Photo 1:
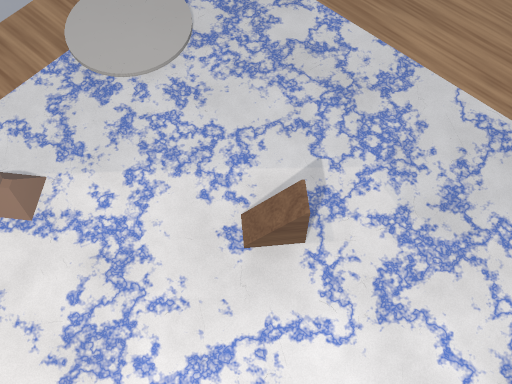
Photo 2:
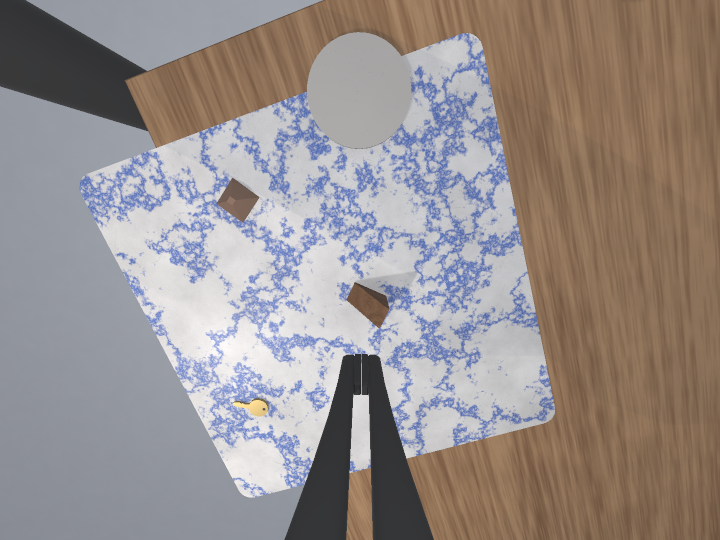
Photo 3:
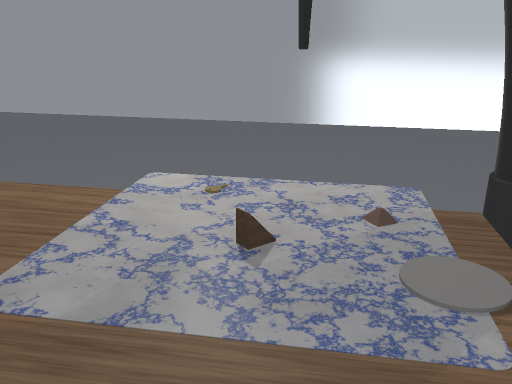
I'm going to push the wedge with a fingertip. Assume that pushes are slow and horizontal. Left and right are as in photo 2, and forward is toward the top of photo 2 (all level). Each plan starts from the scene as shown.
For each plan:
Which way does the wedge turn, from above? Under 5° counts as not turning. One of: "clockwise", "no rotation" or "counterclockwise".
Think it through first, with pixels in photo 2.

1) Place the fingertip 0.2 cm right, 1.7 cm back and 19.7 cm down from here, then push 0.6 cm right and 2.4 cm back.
Center of mass: (371, 304)
Path: (364, 274) to (370, 296)
Looking along the push, its line passes 0.1 cm left of the center of mass.
The fingertip meets that side 39° from head-on, so it slides along it, and the force ends up right of the center of mass.
That turns it counterclockwise.
Answer: counterclockwise

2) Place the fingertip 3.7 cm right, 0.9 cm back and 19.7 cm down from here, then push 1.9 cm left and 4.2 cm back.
Center of mass: (371, 304)
Path: (397, 267) to (378, 304)
Looking along the push, its line passes 0.8 cm left of the center of mass.
Pushing on the left turns it clockwise.
Answer: clockwise

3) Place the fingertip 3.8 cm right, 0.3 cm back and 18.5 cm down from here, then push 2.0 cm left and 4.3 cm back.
Center of mass: (371, 304)
Path: (399, 264) to (379, 304)
Looking along the push, its line passes 0.7 cm left of the center of mass.
Pushing on the left turns it clockwise.
Answer: clockwise

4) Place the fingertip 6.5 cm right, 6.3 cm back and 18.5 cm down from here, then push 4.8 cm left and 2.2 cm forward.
Center of mass: (371, 304)
Path: (423, 320) to (378, 300)
Looking along the push, its line passes 0.9 cm right of the center of mass.
Pushing on the right turns it counterclockwise.
Answer: counterclockwise

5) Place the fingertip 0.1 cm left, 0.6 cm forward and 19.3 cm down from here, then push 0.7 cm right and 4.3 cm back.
Center of mass: (371, 304)
Path: (361, 254) to (367, 294)
Looking along the push, its line passes 0.2 cm right of the center of mass.
The fingertip meets that side 33° from head-on, so it slides along it, and the force ends up right of the center of mass.
That turns it counterclockwise.
Answer: counterclockwise

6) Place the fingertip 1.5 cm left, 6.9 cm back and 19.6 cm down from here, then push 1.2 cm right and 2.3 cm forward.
Center of mass: (371, 304)
Path: (348, 320) to (359, 301)
Looking along the push, its line passes 1.1 cm left of the center of mass.
Pushing on the left turns it clockwise.
Answer: clockwise
